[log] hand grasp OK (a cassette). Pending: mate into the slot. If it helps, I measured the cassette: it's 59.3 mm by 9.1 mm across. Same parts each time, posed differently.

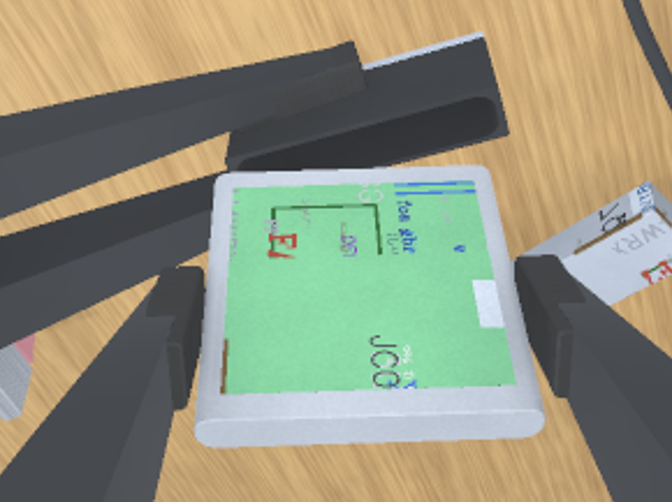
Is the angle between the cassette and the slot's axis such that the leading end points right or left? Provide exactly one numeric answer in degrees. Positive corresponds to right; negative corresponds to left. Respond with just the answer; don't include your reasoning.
-2.4

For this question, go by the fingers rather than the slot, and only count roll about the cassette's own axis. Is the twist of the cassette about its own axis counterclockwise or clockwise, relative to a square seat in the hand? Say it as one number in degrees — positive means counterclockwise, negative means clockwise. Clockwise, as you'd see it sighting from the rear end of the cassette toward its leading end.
0.0

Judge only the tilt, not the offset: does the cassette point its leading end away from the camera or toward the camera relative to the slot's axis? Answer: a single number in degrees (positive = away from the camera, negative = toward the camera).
-8.5

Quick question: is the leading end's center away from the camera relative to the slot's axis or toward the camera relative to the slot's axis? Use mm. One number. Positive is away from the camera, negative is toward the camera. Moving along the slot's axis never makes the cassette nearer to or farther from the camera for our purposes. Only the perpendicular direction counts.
1.9

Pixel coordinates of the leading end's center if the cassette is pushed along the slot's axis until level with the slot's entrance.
(352, 155)

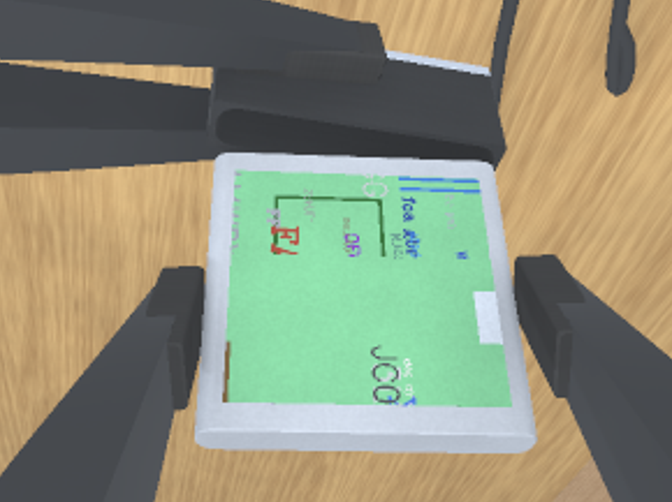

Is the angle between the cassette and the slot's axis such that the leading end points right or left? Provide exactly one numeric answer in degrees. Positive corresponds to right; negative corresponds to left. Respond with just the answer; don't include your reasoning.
0.9

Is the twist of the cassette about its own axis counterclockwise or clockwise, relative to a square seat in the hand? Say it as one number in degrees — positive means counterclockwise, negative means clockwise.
-5.2

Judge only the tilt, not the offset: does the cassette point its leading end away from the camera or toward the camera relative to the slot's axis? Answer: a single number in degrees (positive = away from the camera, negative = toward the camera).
-6.3

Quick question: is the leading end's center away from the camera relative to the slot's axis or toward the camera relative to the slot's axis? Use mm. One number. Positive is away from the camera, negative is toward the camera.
2.8

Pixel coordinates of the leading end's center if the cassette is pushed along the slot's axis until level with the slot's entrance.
(353, 155)

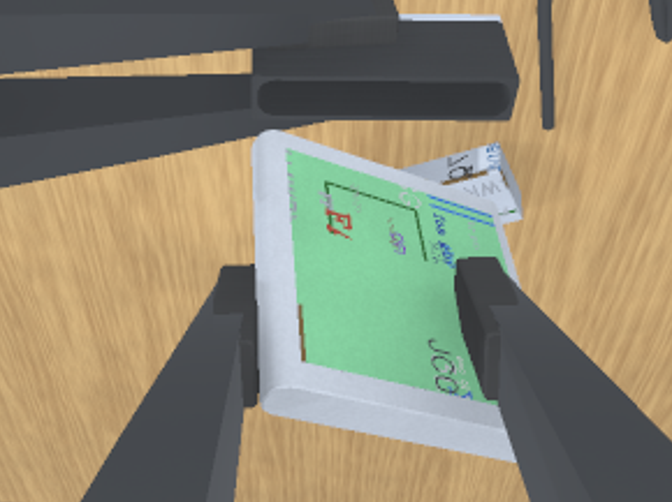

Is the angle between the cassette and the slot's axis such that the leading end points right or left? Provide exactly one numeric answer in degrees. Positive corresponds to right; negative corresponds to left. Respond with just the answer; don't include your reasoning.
-2.0

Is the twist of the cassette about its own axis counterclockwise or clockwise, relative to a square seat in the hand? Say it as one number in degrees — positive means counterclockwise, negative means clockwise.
-28.6

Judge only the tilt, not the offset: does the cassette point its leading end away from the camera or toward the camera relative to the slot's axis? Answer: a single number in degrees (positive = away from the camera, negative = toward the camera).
-1.2

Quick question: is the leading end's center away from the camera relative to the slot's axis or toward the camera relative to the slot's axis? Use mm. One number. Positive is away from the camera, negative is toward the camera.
-1.1

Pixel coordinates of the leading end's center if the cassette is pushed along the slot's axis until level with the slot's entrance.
(369, 97)

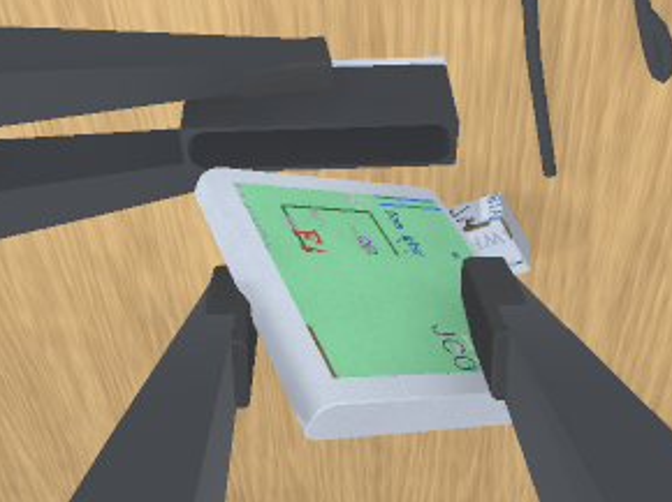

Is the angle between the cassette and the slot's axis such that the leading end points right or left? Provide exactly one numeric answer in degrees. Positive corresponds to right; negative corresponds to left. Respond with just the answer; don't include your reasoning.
-20.9

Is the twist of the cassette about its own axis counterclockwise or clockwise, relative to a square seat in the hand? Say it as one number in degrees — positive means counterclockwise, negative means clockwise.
-25.4

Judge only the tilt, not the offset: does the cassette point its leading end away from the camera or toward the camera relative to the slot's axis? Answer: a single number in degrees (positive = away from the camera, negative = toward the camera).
-1.7

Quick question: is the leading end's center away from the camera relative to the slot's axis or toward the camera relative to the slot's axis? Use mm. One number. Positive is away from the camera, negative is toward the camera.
-0.4

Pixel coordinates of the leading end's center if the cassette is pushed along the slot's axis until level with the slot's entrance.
(321, 145)

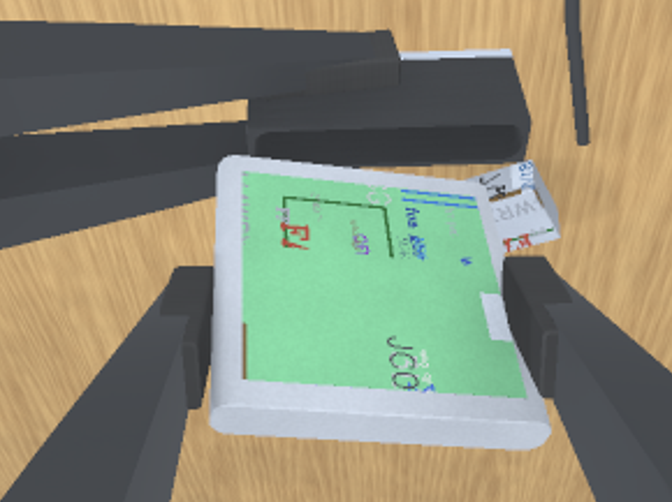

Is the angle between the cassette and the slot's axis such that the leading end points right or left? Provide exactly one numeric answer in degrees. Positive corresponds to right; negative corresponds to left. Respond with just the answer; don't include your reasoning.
-2.0

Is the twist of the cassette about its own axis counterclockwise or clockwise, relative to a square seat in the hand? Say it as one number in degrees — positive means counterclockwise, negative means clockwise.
-13.0

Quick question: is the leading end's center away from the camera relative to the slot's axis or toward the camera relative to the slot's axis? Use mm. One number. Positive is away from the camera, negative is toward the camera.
-1.0

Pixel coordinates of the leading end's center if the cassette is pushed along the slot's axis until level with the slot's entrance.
(351, 146)

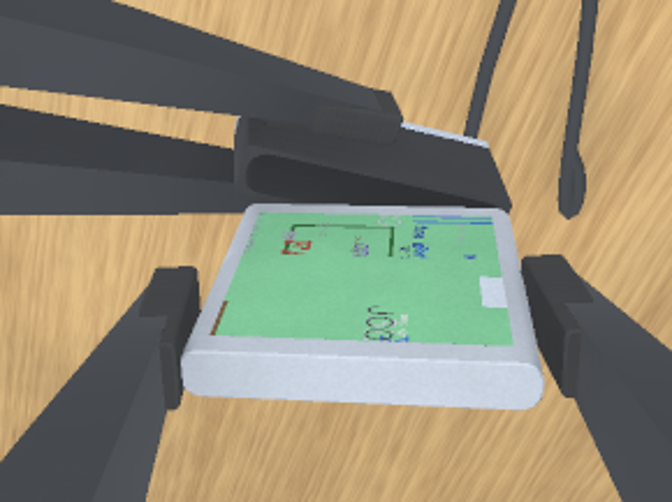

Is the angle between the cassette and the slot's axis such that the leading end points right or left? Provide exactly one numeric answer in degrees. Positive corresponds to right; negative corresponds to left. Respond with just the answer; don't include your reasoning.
7.3

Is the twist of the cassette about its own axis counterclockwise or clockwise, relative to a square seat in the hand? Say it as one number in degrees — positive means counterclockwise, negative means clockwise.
-0.2

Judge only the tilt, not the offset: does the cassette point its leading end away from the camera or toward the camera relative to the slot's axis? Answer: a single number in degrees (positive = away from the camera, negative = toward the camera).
14.5

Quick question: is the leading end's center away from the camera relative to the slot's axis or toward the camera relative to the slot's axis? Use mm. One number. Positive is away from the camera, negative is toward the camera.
2.3

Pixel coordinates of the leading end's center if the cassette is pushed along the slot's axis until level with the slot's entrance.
(372, 207)

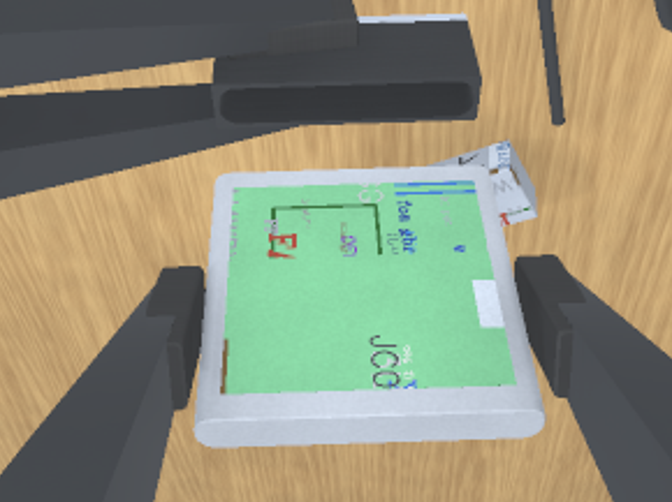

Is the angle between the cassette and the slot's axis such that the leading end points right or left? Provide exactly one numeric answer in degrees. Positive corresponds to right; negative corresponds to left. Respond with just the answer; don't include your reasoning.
0.0

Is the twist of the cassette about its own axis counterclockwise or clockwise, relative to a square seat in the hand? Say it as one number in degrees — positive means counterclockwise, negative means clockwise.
0.0

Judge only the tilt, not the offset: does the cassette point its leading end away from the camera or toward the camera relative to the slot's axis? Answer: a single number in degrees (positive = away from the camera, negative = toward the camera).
0.0

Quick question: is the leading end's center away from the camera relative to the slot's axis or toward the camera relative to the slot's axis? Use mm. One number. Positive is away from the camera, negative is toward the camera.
0.0

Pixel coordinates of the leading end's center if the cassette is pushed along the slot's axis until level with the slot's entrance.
(346, 102)

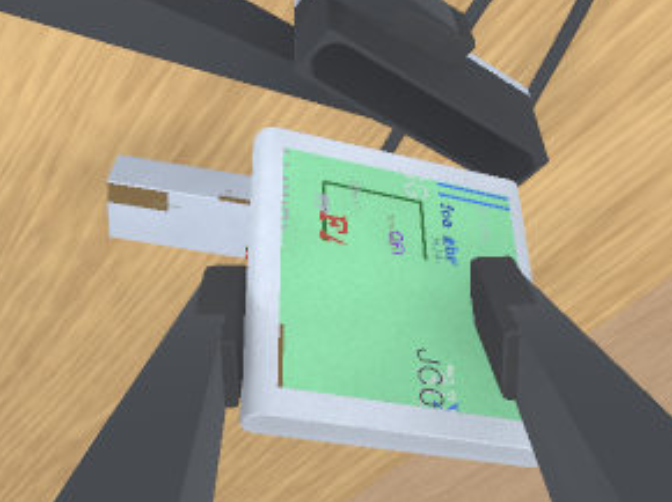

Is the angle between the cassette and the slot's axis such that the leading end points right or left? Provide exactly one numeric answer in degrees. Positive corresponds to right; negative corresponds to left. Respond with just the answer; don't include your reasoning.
2.9

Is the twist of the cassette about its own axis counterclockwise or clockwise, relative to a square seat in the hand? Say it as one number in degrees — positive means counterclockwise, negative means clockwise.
-21.0

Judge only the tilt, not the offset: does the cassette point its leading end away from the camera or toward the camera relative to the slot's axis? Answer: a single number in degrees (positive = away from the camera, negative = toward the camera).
-9.8

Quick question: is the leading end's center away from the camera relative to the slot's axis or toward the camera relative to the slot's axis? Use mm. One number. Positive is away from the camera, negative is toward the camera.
0.5

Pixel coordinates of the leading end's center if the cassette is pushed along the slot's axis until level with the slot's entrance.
(385, 126)
